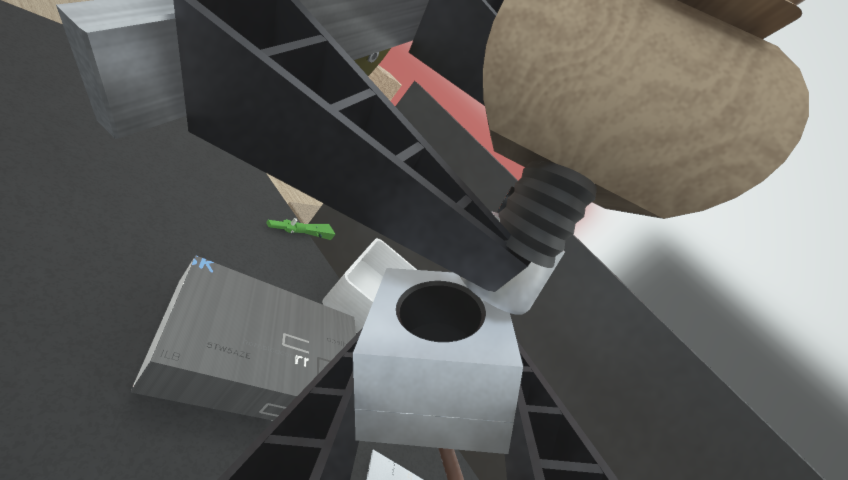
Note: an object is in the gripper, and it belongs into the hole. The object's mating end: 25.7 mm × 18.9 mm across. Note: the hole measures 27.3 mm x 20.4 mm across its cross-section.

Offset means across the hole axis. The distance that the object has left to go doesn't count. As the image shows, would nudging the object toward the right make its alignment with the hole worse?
Yes

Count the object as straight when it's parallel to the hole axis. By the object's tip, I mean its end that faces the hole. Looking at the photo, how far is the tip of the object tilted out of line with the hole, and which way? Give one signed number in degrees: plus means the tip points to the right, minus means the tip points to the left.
-23.2°

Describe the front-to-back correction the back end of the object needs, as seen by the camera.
Leaning toward the camera

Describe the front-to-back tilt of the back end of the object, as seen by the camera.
Leaning away from the camera
